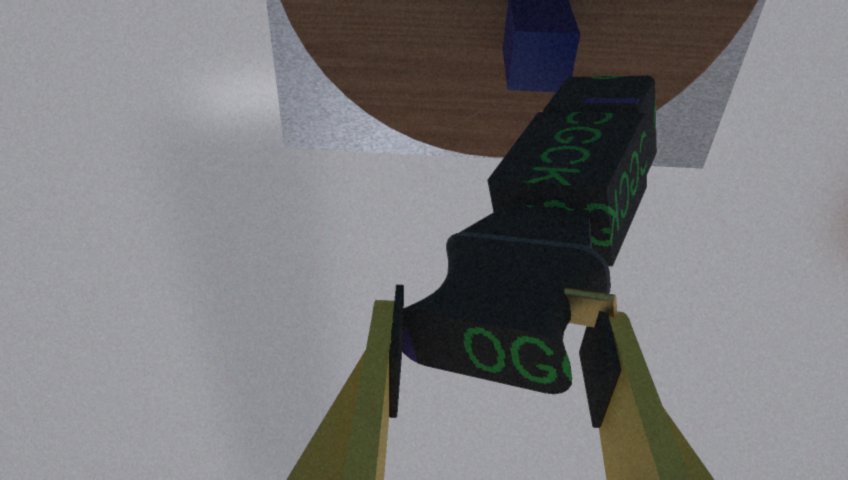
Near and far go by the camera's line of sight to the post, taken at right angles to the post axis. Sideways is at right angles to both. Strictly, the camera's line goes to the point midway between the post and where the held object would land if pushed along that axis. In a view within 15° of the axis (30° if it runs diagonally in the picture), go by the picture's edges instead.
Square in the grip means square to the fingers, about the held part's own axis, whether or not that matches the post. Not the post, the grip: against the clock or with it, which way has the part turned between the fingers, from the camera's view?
against
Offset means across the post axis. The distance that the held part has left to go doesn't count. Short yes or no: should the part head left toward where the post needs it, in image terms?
Yes
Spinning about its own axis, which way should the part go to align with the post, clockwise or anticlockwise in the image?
It should go clockwise.
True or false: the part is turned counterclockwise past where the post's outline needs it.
True
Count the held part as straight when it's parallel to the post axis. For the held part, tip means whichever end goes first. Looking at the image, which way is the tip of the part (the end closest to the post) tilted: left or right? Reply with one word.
right
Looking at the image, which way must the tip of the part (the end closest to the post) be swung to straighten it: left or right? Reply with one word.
left
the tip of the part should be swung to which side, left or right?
left
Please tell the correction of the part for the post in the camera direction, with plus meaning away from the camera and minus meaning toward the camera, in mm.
-10.7 mm
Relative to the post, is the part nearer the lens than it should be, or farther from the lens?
Farther
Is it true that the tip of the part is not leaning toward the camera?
Yes
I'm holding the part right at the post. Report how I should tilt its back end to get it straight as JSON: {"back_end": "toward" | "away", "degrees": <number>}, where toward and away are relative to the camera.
{"back_end": "away", "degrees": 10}
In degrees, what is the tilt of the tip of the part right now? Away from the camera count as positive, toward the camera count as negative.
+10°
